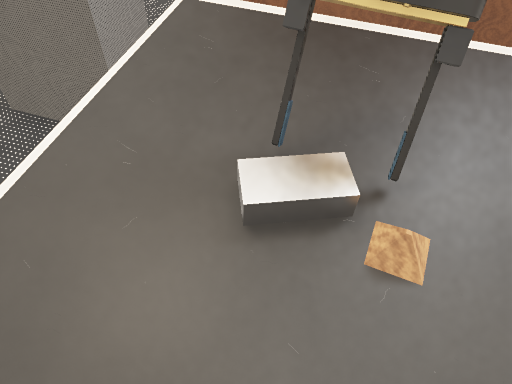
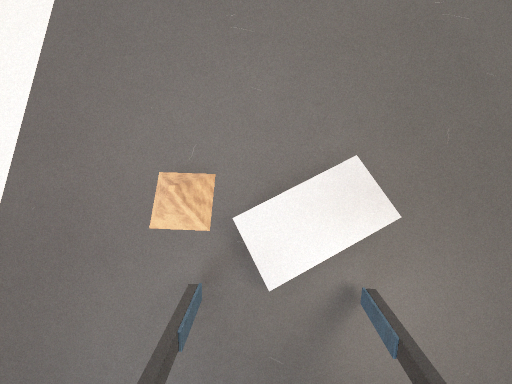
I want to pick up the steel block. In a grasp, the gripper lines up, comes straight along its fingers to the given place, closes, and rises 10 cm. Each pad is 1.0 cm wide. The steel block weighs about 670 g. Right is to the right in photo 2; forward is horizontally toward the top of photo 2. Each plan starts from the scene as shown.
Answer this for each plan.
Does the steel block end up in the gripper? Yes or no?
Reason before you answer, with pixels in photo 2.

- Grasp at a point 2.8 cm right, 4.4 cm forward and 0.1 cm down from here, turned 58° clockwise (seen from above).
Open fingertips: (285, 159) and (369, 281)
Their height above the table: 1.0 cm
Way in: clear.
The fingers overlap it by 2.1 cm from their tips.
Width at the pads: 4.2 cm
Once gripped, the pads press on it head-on.
Weight: about 670 g
Center of mass: (312, 222)
The pads can hold that.
Answer: Yes

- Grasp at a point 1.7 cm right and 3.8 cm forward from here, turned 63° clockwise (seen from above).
Open fingertips: (273, 164) and (346, 296)
Their height above the table: 1.1 cm
Way in: clear.
The fingers overlap it by 1.9 cm from their tips.
Width at the pads: 4.1 cm
Once gripped, the pads press on it head-on.
Weight: about 670 g
Center of mass: (312, 222)
The pads can hold that.
Answer: Yes

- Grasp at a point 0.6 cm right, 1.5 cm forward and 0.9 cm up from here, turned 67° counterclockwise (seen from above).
Open fingertips: (258, 349) and (319, 194)
Their height above the table: 1.9 cm
Way in: a finger hits the steel block at (336, 196).
Answer: No

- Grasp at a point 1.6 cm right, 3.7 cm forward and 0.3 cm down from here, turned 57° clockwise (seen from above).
Open fingertips: (266, 171) and (350, 293)
Their height above the table: 0.8 cm
Way in: clear.
The fingers overlap it by 2.3 cm from their tips.
Width at the pads: 4.3 cm
Once gripped, the pads press on it about 5° from head-on.
Weight: about 670 g
Center of mass: (312, 222)
The pads can hold that.
Answer: Yes

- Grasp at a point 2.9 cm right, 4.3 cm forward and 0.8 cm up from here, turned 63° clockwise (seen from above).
Open fingertips: (293, 152) and (373, 286)
Their height above the table: 1.9 cm
Way in: clear.
The fingers overlap it by 1.0 cm from their tips.
Width at the pads: 4.1 cm
Once gripped, the pads press on it head-on.
Weight: about 670 g
Center of mass: (312, 222)
The pads can hold that.
Answer: Yes
